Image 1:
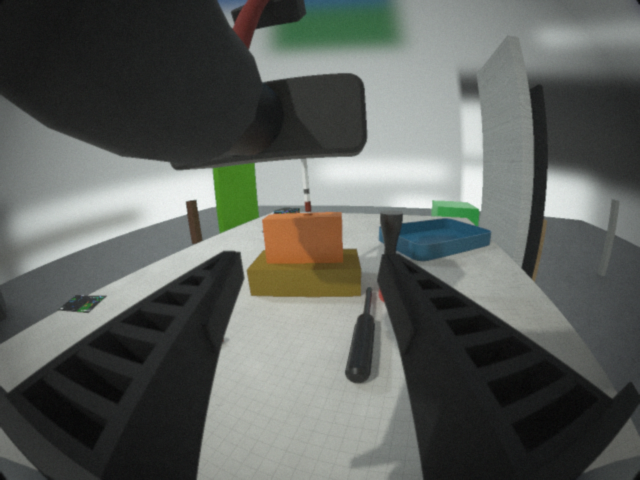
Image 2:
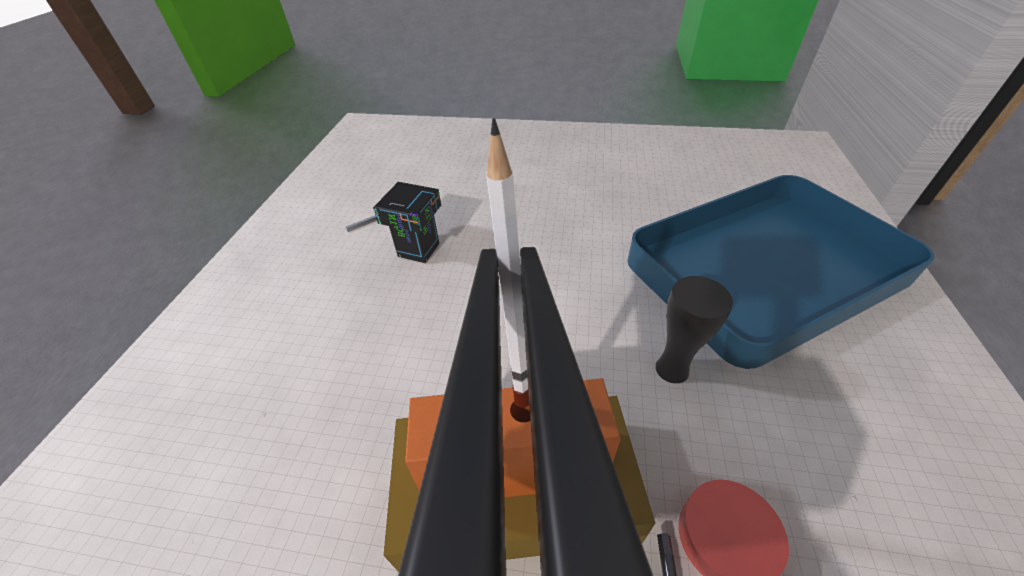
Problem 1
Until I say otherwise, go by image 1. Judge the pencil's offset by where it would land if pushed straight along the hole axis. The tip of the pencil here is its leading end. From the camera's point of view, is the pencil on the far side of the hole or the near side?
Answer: The far side

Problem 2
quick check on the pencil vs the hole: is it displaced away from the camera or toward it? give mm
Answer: away from the camera, 3.2 mm

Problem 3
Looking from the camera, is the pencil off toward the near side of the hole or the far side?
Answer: Far side

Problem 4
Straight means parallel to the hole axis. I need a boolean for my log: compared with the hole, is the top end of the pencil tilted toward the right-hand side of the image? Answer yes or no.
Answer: no

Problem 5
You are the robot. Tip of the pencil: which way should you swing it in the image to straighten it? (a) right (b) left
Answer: b
